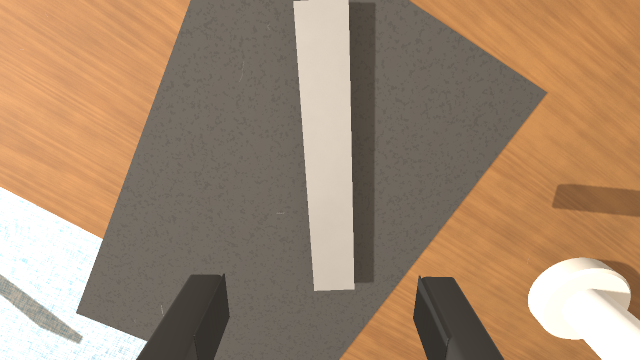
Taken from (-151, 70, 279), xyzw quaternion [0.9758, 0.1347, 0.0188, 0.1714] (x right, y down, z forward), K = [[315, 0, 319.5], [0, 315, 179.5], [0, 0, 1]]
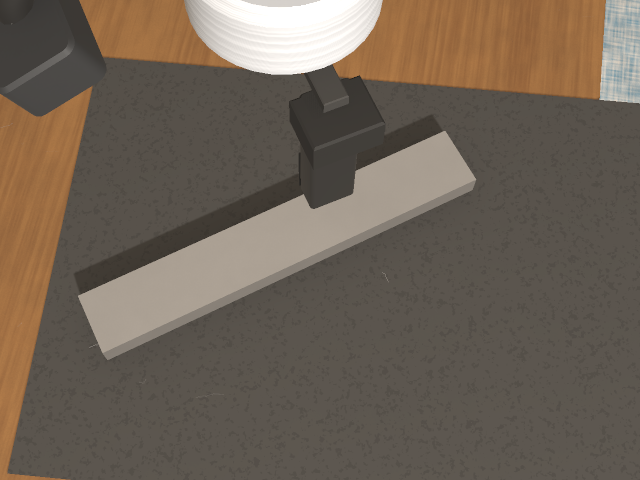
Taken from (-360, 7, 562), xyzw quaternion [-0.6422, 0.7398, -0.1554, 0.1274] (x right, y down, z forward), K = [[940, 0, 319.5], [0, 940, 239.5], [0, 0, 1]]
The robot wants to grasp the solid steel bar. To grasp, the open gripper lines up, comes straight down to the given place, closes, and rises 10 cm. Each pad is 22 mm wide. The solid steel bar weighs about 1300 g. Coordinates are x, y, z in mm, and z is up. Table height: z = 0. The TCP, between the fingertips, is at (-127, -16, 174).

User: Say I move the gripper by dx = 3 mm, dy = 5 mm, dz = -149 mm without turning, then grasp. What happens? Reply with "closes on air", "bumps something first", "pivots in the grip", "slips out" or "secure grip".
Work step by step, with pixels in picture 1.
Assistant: Open fingertips: (282, 171) and (373, 172)
Their height above the table: 25 mm
Way in: clear.
Between the pads: nothing. They close 9 mm short of it.
Answer: closes on air
